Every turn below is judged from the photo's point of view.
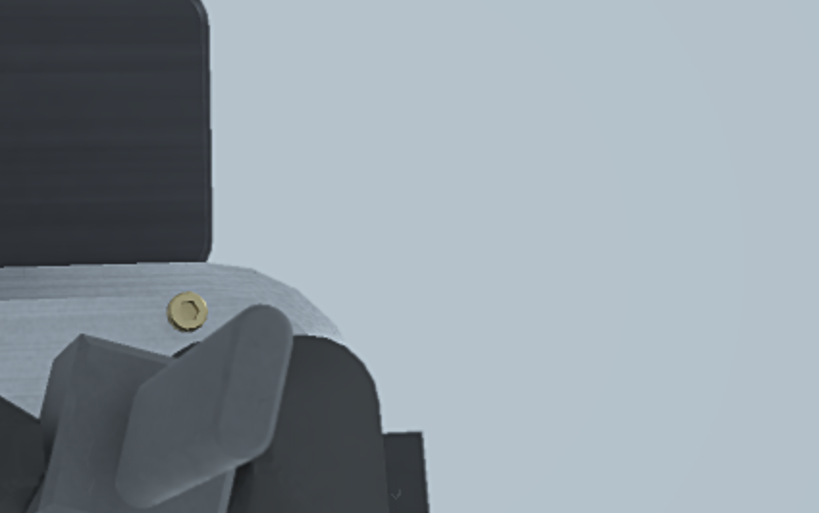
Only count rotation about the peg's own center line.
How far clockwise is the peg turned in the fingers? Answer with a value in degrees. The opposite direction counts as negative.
16.9
